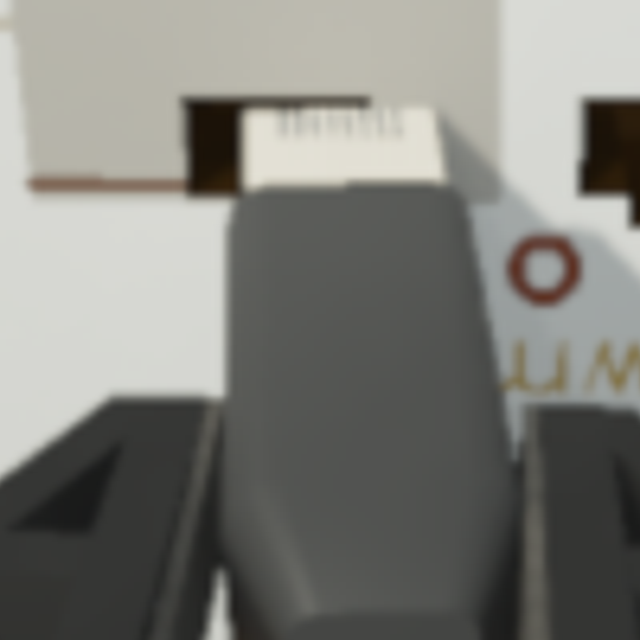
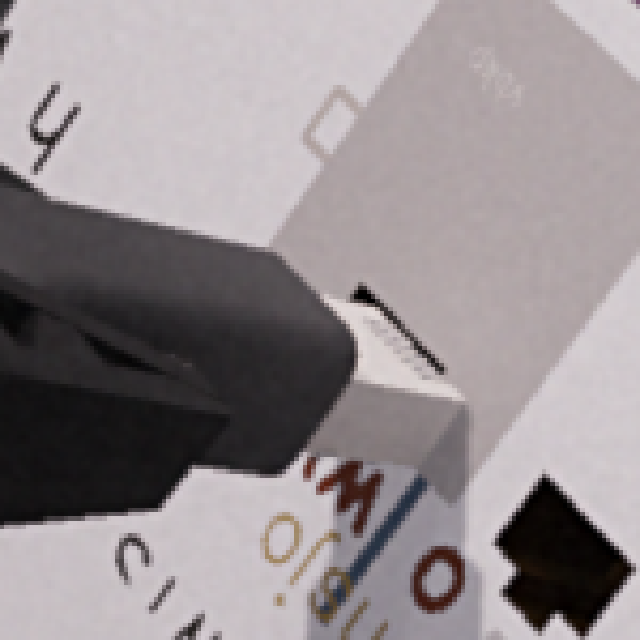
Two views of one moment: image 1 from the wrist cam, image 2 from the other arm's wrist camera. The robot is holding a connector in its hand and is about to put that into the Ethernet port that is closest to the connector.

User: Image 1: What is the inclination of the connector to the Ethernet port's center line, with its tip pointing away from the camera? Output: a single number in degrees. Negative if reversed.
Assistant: -3
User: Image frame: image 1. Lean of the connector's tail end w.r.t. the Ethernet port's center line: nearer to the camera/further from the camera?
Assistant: Further
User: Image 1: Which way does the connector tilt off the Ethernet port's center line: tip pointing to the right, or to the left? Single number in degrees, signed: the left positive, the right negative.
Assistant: 6
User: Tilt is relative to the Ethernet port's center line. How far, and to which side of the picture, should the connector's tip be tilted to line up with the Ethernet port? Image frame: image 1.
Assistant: 6° to the right
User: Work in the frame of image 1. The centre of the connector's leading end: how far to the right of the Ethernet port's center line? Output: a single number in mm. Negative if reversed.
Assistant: 3.9
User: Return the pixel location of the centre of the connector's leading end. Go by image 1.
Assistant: (338, 155)
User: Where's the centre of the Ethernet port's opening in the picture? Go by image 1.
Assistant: (277, 148)
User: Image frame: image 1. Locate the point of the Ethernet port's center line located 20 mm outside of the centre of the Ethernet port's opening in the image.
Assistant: (248, 296)
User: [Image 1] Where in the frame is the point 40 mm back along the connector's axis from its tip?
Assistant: (371, 548)
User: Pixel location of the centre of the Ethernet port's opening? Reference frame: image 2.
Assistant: (378, 360)
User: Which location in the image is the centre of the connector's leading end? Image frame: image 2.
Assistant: (398, 388)
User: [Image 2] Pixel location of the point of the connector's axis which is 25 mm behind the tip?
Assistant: (179, 346)
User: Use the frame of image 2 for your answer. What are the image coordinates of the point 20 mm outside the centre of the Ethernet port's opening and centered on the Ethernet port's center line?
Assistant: (201, 296)
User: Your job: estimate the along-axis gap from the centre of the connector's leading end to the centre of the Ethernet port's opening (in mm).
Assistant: 0.9 mm
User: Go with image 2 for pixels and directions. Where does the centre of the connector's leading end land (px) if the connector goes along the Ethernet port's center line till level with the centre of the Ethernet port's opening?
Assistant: (405, 390)
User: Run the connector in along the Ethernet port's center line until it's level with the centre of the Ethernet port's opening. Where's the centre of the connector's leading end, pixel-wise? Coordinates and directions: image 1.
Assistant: (339, 149)
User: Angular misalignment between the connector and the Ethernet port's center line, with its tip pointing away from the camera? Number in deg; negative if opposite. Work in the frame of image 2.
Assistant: 4
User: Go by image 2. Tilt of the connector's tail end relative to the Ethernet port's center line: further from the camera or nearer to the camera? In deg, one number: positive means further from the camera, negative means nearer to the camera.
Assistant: -4
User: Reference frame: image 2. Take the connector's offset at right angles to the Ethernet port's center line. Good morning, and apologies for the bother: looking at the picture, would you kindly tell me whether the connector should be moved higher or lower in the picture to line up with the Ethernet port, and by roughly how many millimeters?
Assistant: Higher, by 1.5 mm
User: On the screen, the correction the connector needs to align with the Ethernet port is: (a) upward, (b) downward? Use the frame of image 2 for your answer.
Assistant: (a) upward
